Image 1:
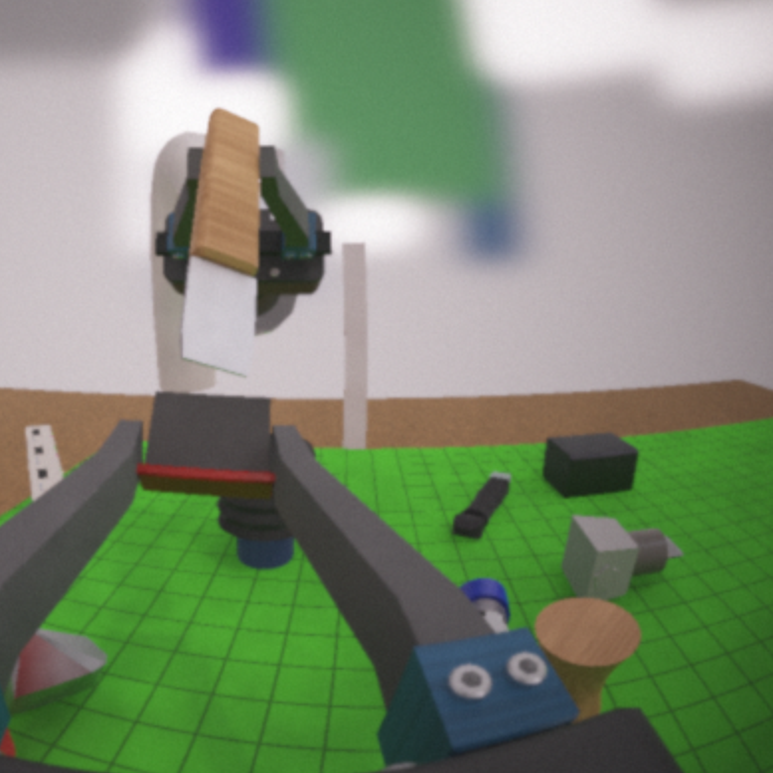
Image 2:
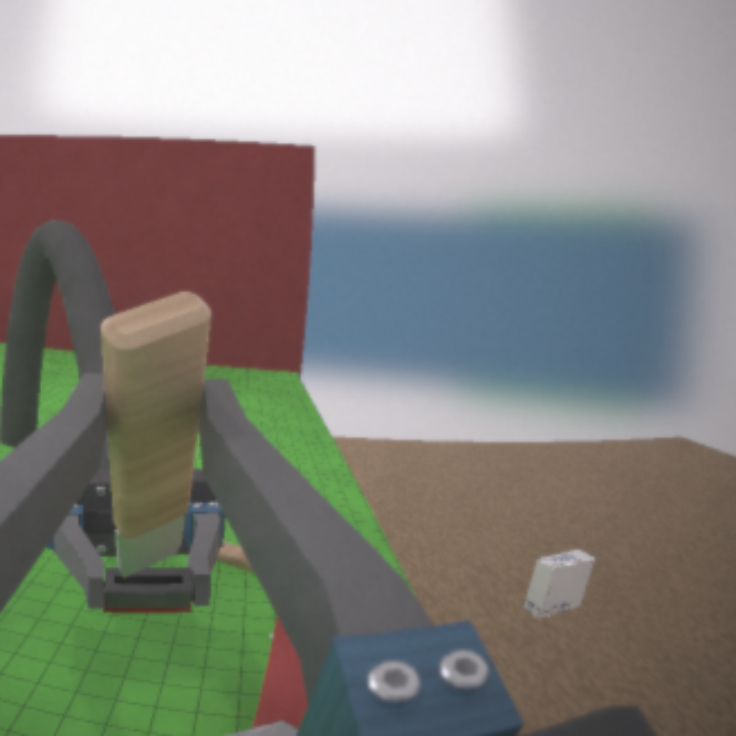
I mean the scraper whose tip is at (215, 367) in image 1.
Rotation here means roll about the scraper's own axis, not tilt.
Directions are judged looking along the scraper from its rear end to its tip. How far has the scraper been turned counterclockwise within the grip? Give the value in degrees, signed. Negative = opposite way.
30.7
